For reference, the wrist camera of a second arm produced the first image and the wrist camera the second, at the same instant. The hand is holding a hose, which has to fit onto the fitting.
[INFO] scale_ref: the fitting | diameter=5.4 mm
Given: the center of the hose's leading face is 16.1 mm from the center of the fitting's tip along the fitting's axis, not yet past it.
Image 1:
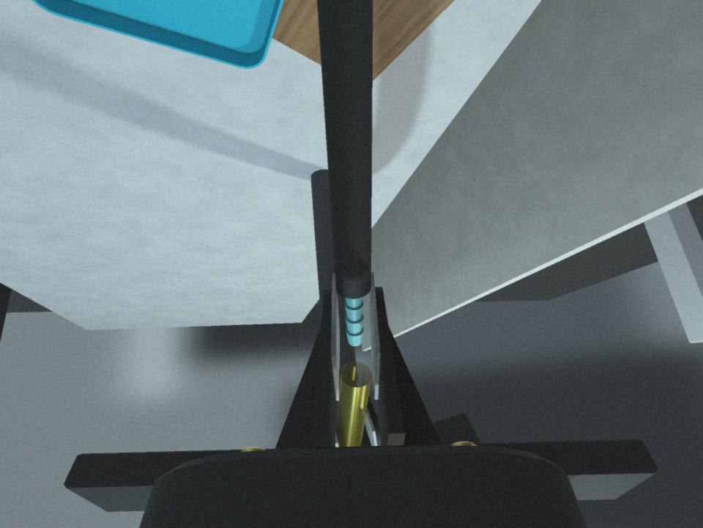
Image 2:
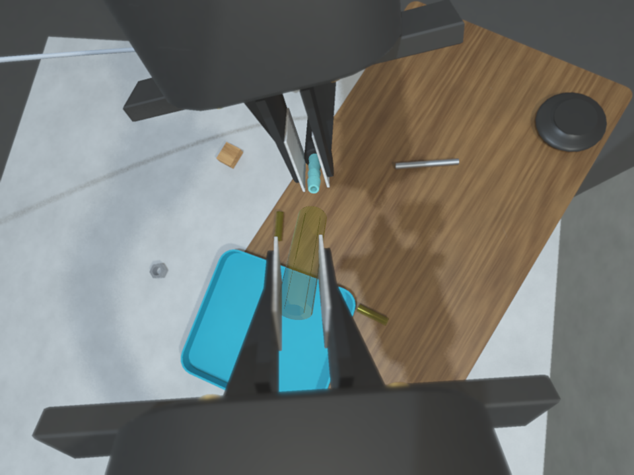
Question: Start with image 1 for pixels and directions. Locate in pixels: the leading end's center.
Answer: (356, 373)
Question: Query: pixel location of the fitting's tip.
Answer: (355, 341)
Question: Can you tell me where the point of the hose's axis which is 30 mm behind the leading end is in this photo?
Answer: (350, 425)
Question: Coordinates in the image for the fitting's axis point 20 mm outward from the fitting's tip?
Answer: (356, 381)
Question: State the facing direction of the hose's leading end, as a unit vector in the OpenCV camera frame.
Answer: [0.07, -0.81, -0.58]
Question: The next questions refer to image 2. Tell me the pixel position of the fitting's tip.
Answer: (313, 189)
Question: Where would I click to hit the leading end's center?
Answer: (312, 216)
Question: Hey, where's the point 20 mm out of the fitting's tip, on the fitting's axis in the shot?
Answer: (311, 224)
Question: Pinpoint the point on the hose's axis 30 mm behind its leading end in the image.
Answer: (299, 283)
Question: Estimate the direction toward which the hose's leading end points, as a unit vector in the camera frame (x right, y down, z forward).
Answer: [0.12, -0.71, 0.69]
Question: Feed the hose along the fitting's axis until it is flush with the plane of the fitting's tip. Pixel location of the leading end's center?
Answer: (313, 189)
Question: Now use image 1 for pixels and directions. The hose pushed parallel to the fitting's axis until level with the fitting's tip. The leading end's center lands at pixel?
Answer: (355, 341)
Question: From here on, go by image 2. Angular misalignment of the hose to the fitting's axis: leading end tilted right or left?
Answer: right
